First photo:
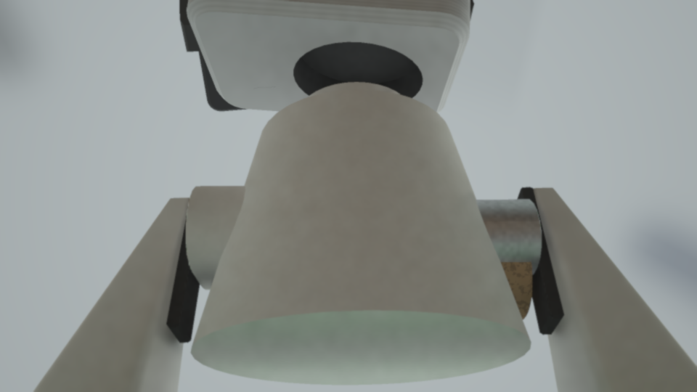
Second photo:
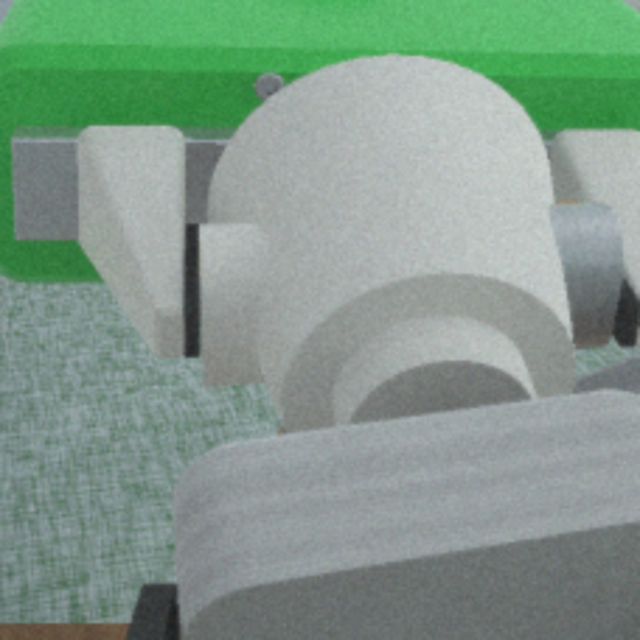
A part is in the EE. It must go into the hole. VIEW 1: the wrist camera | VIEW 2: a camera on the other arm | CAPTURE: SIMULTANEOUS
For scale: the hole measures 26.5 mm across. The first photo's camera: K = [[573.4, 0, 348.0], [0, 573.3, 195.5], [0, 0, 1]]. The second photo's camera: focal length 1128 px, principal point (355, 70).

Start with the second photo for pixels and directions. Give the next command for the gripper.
Tilt the part's rear end 2° left and 9° closer to the camera, pivoting on its tip. Then guide it straight in.
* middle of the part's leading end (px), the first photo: (354, 118)
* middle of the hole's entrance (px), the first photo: (357, 80)
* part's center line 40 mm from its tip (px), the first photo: (359, 316)
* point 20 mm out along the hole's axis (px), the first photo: (350, 170)
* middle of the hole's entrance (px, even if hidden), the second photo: (463, 501)
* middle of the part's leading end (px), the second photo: (441, 435)
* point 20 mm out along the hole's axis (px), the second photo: (418, 360)
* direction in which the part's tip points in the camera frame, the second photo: [0.13, 0.46, -0.88]
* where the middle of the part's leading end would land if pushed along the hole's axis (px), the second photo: (463, 502)
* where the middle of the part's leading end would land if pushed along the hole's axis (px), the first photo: (357, 79)
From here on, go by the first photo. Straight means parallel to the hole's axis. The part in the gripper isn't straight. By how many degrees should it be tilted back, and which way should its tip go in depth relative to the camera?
8°, tip toward the camera
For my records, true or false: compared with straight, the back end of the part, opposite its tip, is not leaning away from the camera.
True
